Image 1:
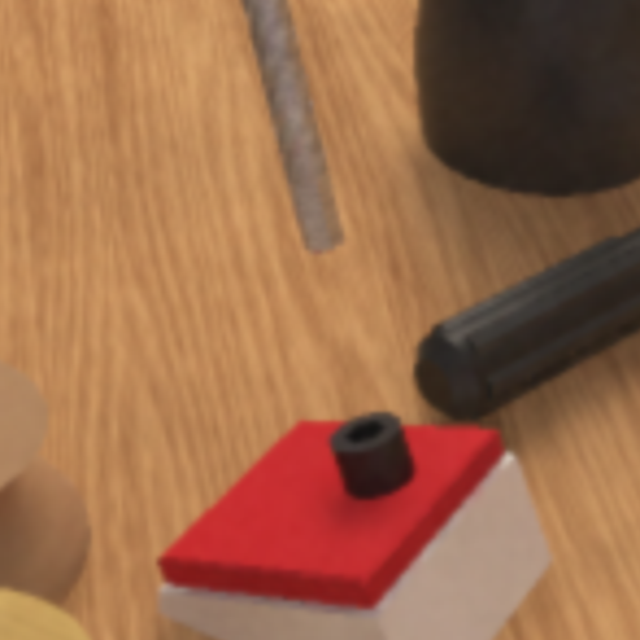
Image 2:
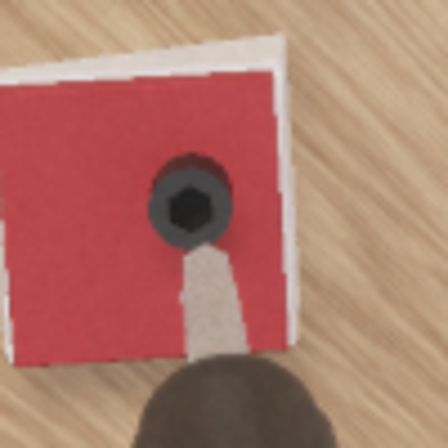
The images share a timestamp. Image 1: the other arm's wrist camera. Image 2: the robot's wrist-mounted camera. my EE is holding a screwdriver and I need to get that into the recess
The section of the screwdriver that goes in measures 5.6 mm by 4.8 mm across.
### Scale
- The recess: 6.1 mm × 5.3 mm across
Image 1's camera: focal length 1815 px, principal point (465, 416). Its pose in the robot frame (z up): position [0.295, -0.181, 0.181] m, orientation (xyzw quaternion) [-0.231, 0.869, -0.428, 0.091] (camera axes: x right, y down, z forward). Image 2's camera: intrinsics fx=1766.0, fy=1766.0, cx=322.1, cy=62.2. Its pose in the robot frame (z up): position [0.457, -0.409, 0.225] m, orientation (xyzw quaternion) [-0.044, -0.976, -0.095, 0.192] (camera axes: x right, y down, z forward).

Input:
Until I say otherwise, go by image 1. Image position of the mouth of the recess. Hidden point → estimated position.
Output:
(364, 431)
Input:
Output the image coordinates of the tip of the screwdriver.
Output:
(325, 246)
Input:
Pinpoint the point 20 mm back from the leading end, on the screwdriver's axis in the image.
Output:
(289, 100)
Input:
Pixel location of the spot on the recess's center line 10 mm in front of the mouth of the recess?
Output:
(343, 368)
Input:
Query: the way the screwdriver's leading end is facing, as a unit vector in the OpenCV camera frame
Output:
[0.19, 0.87, 0.46]
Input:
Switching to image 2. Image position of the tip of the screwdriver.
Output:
(205, 268)
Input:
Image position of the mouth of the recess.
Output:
(190, 209)
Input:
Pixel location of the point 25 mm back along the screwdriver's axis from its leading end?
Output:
(215, 340)
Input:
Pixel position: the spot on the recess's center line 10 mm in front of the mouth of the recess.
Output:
(188, 233)
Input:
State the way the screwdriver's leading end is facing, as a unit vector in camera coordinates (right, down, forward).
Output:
[-0.10, -0.15, 0.98]
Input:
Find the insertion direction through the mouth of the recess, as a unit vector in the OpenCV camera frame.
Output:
[-0.05, -0.20, 0.98]
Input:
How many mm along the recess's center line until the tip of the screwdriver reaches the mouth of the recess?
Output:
27.6 mm
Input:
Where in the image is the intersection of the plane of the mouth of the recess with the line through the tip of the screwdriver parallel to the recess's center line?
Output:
(209, 197)
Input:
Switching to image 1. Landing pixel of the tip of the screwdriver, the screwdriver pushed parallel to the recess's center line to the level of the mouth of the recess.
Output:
(384, 427)
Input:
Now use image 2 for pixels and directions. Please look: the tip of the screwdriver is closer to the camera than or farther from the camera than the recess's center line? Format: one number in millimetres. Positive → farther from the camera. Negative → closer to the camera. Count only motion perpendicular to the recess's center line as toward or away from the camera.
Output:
-1.7
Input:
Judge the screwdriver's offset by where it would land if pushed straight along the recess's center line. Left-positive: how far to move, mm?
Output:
2.2 mm
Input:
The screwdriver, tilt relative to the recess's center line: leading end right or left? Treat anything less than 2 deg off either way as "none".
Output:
left
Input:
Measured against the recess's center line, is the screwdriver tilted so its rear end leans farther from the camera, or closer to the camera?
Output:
closer
